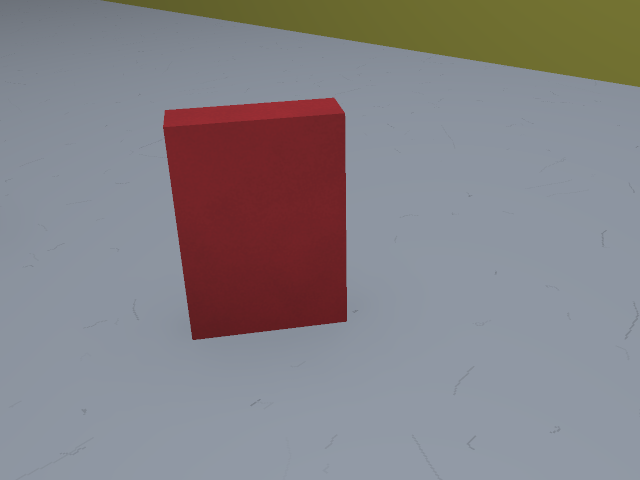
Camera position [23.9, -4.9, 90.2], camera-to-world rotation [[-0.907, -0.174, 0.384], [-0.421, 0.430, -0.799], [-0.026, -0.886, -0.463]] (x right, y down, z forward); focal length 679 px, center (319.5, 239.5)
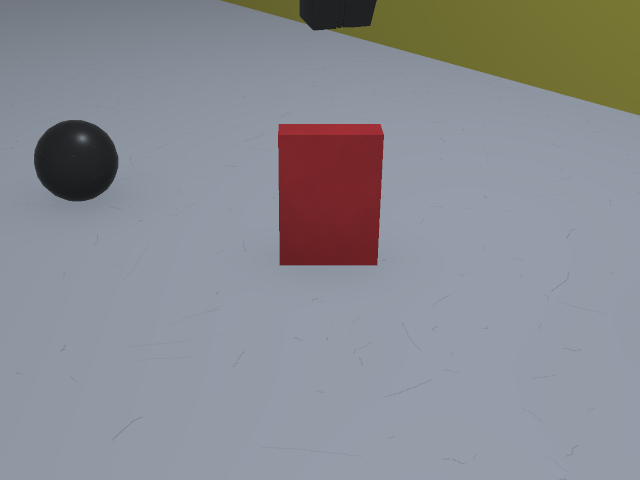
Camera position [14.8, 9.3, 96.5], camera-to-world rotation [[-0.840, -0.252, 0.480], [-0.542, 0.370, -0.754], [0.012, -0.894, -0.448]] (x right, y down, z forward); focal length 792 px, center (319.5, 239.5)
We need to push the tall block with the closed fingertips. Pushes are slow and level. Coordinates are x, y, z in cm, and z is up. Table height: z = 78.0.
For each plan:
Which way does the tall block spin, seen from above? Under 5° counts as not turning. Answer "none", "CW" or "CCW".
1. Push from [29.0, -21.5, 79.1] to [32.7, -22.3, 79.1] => CCW
